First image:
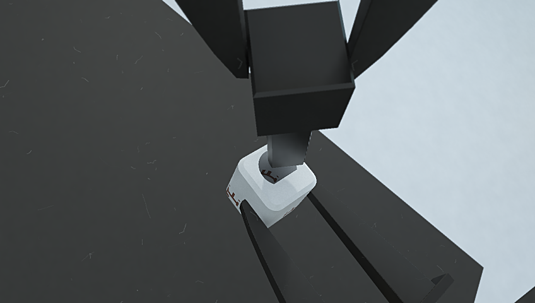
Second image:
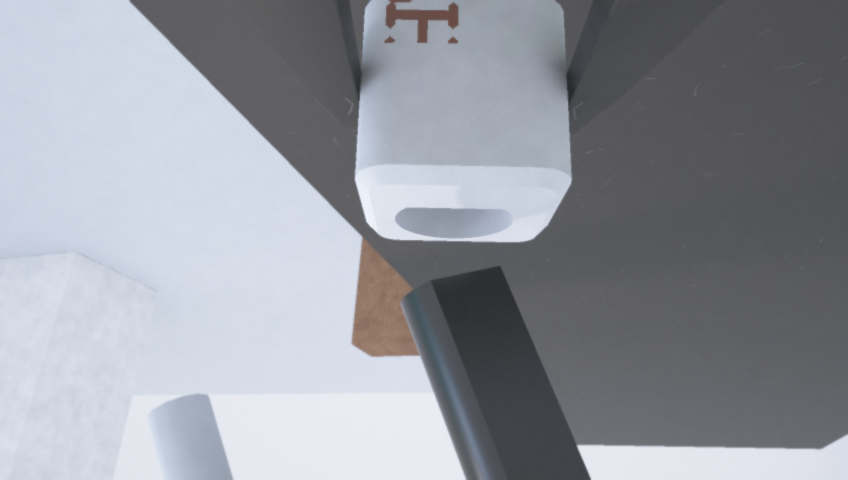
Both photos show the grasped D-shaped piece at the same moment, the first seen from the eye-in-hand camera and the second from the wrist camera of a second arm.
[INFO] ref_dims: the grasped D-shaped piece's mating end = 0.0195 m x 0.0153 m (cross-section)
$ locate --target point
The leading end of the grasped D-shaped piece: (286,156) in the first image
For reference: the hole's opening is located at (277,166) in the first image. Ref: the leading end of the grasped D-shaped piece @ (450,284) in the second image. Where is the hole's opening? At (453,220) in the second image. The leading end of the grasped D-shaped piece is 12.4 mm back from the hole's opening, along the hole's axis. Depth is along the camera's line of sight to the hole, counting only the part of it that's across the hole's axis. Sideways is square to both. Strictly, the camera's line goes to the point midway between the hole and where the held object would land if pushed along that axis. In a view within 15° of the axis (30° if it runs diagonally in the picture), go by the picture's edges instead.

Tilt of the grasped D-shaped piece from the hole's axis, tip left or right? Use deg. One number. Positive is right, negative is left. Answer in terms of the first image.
7
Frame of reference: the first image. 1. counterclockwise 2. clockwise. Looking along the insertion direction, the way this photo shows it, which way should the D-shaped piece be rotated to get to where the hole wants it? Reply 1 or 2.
1
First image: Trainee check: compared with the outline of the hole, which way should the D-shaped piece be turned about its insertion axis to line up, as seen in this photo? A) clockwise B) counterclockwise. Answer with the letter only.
B
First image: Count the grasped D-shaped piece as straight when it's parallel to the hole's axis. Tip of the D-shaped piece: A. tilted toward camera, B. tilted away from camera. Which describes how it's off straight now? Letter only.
B
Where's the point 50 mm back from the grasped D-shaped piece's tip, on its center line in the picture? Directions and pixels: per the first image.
(289,121)
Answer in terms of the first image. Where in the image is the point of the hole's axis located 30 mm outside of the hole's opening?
(296,138)
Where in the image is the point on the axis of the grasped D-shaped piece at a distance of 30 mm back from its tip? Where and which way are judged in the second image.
(515,446)
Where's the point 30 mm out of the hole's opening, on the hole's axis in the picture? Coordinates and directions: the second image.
(452,383)
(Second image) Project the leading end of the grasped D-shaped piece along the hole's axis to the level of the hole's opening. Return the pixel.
(451,220)
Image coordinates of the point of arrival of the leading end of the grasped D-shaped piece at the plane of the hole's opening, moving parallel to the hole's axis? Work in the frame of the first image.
(279,167)
